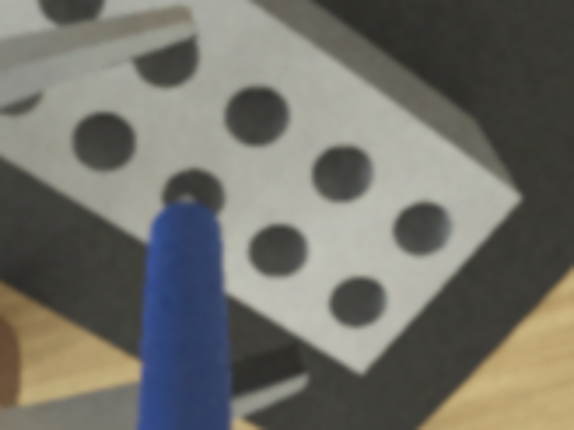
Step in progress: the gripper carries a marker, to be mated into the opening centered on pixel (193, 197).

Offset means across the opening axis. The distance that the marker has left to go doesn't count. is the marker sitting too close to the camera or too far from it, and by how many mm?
too close to the camera, 13.2 mm
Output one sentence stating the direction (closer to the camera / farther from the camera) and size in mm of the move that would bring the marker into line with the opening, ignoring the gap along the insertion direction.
Move it 13.2 mm farther from the camera.
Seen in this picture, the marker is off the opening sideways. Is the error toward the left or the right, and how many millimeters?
Toward the left, 1.4 mm
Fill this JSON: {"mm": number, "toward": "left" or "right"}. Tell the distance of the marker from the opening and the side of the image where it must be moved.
{"mm": 1.4, "toward": "right"}
